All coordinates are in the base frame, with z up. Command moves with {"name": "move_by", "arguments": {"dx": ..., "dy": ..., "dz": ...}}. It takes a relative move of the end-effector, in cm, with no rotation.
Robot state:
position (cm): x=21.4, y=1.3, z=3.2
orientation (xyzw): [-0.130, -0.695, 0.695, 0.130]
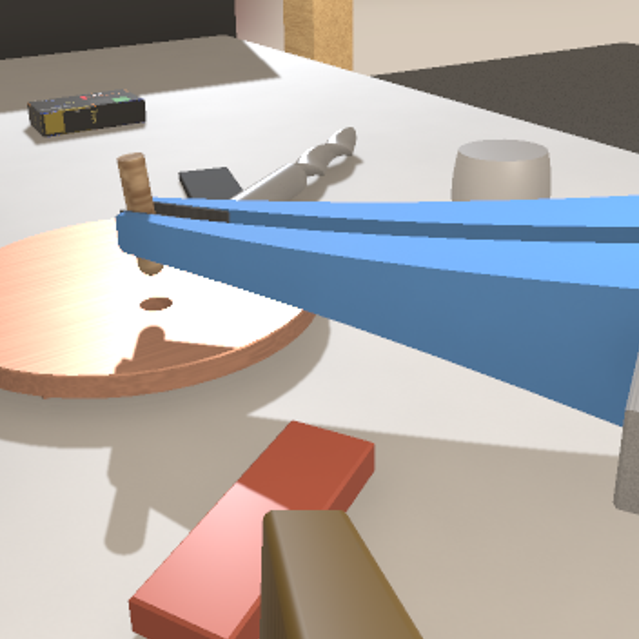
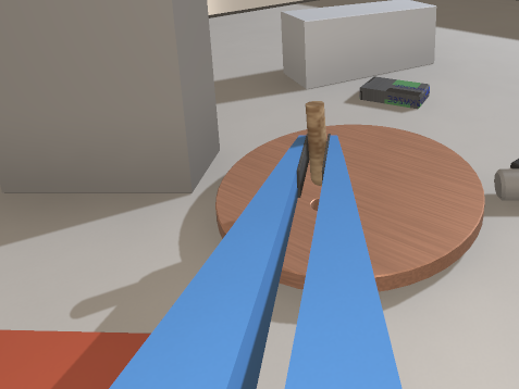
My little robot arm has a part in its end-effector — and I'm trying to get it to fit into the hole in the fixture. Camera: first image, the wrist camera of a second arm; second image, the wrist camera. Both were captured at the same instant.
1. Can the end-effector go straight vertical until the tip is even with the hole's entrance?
{"name": "move_by", "arguments": {"dx": 0.0, "dy": 0.0, "dz": -0.9}}

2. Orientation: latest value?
[-0.130, -0.695, 0.695, 0.130]
